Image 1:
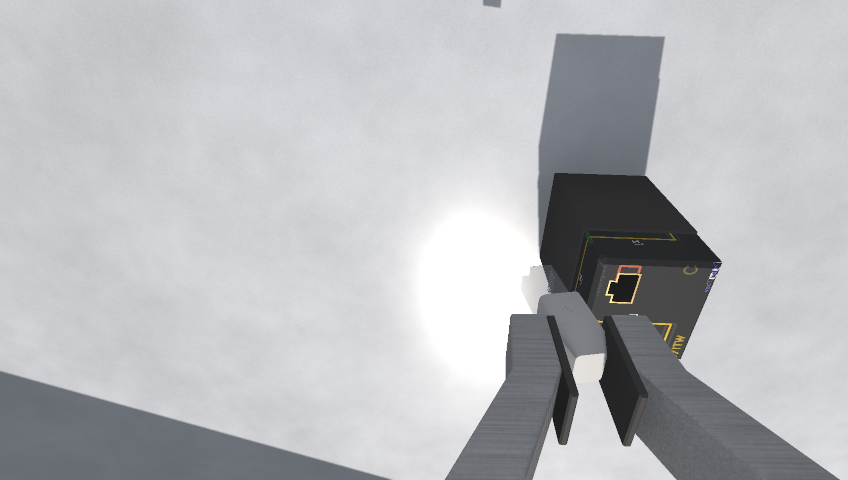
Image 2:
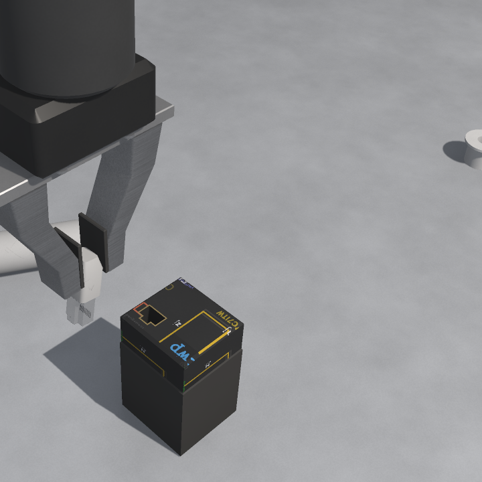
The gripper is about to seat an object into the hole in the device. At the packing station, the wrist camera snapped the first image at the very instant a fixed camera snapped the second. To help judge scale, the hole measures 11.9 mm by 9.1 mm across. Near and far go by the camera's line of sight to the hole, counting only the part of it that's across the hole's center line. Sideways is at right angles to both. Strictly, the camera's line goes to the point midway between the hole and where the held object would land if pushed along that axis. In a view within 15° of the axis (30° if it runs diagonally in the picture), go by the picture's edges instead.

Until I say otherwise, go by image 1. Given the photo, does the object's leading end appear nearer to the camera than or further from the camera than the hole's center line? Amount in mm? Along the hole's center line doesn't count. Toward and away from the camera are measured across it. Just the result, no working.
28 mm nearer
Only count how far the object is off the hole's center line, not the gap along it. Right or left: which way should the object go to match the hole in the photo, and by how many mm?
Right, 24 mm
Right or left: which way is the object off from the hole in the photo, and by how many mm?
Left, 24 mm
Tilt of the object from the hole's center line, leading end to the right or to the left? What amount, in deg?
8° left
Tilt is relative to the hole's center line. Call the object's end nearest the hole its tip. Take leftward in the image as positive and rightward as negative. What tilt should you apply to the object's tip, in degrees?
-8°
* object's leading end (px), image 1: (538, 280)
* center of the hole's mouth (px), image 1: (625, 288)
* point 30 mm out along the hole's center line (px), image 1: (659, 350)
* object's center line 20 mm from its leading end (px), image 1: (562, 323)
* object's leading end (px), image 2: (79, 317)
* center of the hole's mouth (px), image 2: (152, 315)
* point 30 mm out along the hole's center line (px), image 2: (152, 271)
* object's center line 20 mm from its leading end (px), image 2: (82, 284)
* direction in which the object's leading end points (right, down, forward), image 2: [-0.17, 0.81, 0.55]
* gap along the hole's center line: 14 mm
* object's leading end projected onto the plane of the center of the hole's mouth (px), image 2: (81, 337)
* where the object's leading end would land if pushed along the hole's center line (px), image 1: (530, 255)
